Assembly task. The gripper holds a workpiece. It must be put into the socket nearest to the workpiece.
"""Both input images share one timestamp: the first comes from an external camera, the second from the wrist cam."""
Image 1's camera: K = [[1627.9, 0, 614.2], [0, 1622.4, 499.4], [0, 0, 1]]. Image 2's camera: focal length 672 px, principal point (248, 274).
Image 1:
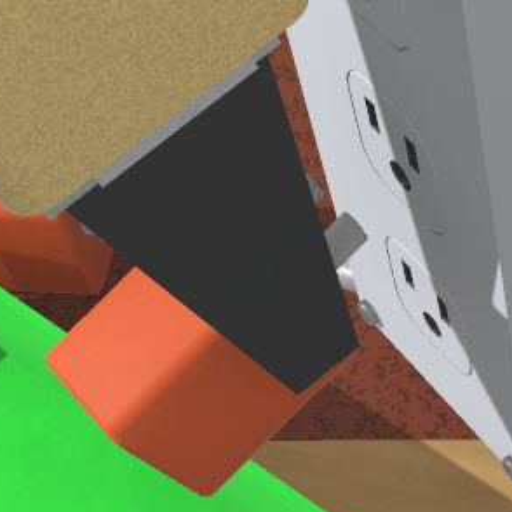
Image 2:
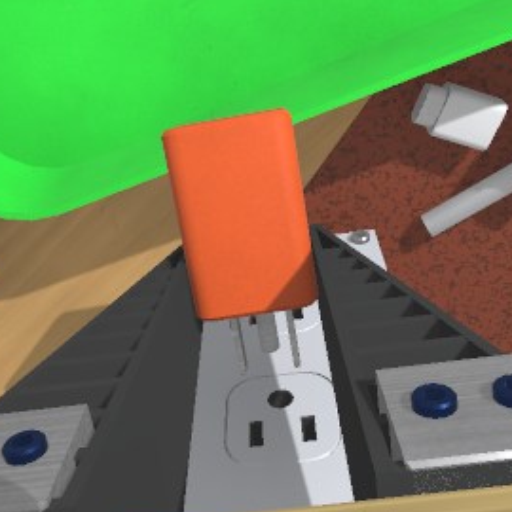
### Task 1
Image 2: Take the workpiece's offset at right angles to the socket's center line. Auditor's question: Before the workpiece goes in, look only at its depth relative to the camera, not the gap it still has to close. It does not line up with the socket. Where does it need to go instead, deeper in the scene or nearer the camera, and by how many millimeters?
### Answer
Nearer the camera, 6.6 mm
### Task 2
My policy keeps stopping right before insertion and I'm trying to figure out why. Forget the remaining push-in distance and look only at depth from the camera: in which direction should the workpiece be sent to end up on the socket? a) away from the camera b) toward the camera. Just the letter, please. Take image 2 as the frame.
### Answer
b
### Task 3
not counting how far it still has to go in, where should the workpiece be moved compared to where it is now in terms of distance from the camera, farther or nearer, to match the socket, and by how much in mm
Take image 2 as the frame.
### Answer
nearer, 6.6 mm
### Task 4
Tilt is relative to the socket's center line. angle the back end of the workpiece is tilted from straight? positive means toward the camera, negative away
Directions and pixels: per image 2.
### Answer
-19°
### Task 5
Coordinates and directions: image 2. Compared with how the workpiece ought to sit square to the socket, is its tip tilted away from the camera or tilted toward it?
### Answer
Toward it
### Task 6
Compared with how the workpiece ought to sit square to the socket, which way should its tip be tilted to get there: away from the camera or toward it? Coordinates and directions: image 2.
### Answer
Away from the camera
